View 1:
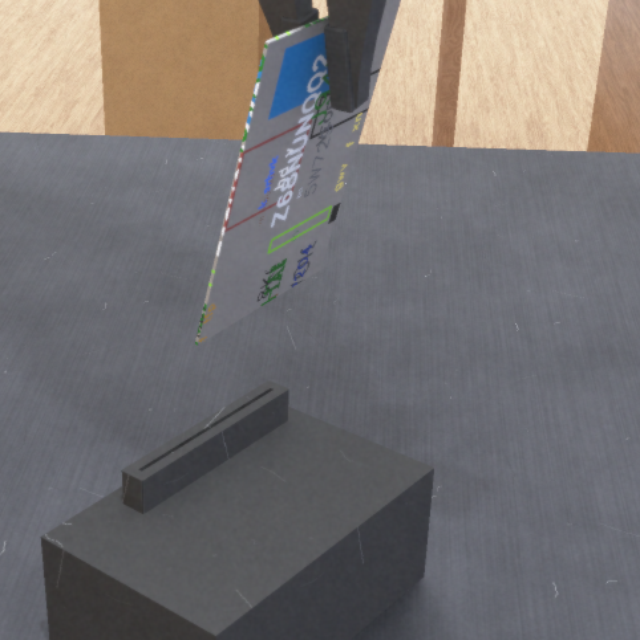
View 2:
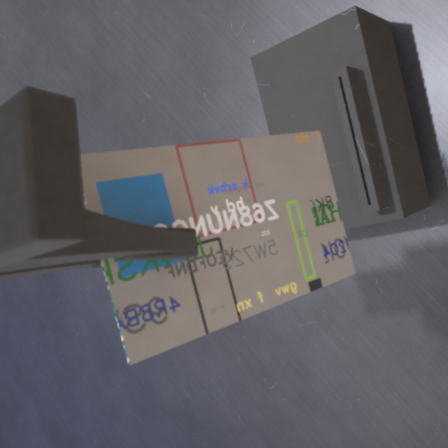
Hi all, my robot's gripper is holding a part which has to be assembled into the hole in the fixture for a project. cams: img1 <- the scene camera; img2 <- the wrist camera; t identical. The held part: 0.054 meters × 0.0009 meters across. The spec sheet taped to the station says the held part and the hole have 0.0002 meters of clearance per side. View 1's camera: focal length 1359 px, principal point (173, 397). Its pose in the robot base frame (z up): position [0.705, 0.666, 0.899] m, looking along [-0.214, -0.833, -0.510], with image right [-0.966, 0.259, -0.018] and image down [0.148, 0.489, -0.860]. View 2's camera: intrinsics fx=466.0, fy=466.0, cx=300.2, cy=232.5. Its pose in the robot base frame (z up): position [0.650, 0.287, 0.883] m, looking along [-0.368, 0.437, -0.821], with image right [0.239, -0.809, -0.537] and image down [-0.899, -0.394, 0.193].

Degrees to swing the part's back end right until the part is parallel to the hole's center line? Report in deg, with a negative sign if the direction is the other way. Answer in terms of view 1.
-11
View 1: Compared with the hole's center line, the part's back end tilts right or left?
right
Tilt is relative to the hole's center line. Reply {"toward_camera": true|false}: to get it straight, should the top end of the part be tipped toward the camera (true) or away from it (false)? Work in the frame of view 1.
{"toward_camera": false}
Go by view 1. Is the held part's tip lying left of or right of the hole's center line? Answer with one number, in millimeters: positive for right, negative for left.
13.6
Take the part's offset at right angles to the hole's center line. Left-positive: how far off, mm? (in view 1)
-13.6 mm
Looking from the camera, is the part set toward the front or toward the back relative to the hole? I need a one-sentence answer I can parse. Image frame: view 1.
It is set toward the back.
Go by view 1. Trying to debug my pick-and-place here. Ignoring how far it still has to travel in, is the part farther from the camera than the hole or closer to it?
Farther
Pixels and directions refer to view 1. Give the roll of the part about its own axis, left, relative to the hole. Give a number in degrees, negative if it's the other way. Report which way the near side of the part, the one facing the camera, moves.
-2
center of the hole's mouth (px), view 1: (209, 427)
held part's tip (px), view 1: (260, 305)
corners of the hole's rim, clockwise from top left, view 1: (141, 467), (268, 389), (271, 391), (144, 469)
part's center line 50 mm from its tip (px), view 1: (303, 146)
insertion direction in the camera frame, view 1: [0.02, 0.86, 0.51]
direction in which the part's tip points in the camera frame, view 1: [-0.17, 0.74, 0.66]
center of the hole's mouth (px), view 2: (354, 141)
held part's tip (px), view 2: (337, 202)
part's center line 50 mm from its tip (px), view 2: (222, 231)
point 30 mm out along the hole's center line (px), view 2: (318, 143)
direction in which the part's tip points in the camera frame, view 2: [0.74, -0.21, 0.64]
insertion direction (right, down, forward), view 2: [0.54, -0.19, 0.82]
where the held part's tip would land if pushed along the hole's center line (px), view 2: (369, 193)
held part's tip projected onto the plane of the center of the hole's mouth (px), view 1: (258, 394)
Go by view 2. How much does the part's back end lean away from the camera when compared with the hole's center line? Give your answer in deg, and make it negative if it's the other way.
15
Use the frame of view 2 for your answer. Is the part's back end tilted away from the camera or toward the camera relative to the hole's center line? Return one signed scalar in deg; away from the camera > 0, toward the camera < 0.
15
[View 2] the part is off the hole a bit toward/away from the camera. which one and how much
toward, 2.6 mm
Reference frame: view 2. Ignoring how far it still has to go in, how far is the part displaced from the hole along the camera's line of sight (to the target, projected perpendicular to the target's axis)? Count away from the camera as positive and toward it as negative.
-2.6 mm
